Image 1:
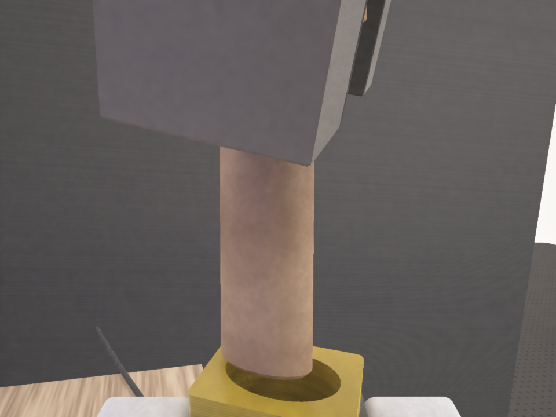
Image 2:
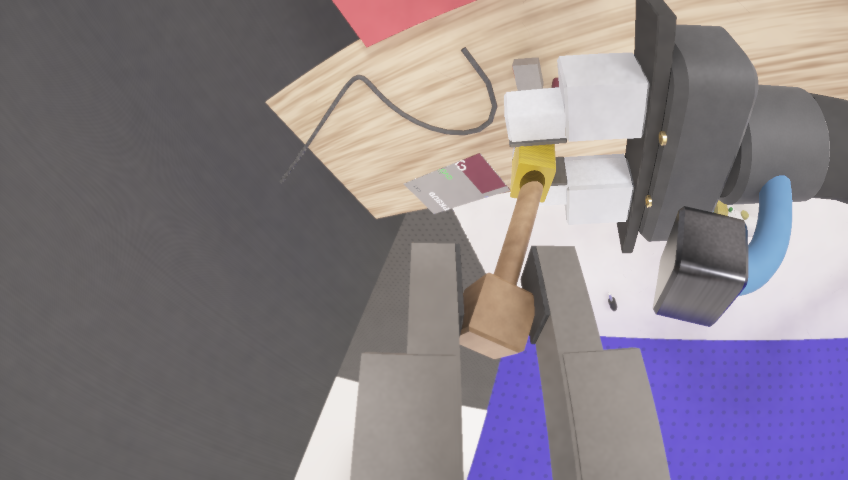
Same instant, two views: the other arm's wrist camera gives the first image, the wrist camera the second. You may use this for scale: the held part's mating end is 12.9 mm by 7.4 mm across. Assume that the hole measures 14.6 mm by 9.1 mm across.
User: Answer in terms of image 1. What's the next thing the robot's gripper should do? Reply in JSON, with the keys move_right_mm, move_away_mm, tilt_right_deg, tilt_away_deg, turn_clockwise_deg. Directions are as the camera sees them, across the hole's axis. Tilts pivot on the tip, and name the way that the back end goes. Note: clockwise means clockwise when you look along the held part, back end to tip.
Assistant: {"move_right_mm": 2.2, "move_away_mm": -0.5, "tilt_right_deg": 1, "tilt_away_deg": -11, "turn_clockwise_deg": -18}
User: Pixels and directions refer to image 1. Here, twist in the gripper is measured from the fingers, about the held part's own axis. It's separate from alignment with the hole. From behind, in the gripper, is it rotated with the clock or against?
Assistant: with
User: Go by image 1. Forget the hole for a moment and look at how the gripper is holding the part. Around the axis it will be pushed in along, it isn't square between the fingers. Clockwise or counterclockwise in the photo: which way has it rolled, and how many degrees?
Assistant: clockwise, 16 degrees
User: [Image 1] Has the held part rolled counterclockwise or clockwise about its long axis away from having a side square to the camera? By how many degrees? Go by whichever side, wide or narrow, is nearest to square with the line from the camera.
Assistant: clockwise, 36°
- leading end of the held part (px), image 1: [264, 363]
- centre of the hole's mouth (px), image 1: [281, 373]
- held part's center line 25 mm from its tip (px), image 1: [264, 161]
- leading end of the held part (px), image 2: [531, 189]
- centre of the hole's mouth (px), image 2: [532, 183]
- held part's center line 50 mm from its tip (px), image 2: [493, 314]
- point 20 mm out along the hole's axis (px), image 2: [531, 228]
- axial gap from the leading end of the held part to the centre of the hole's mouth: 1.0 mm
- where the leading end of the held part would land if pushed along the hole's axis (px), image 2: [531, 187]
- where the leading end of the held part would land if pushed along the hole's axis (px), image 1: [264, 370]
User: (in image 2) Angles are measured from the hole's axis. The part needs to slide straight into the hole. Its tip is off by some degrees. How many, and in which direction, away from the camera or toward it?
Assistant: 2 degrees, toward the camera.
